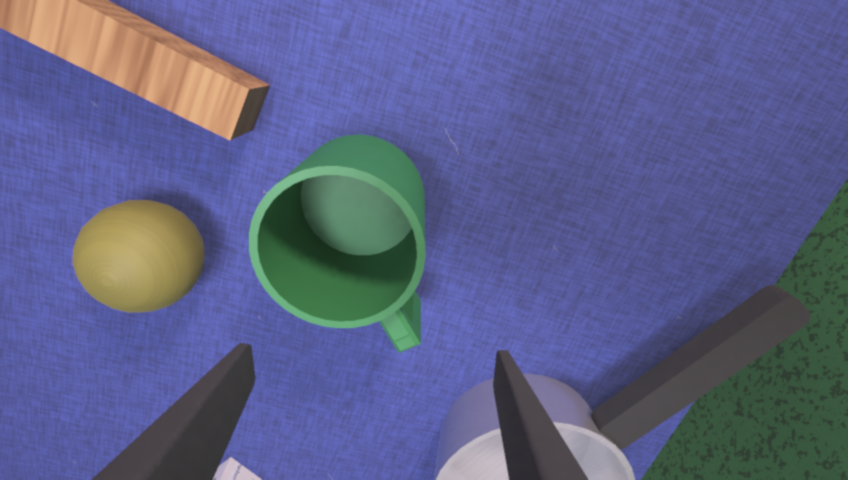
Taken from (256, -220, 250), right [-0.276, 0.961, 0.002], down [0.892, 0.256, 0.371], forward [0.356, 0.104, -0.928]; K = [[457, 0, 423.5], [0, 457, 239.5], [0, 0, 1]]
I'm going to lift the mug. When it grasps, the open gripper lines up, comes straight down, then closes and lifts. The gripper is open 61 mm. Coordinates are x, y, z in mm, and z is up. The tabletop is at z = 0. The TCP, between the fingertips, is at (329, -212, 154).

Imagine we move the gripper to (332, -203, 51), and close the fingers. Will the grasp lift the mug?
Yes.
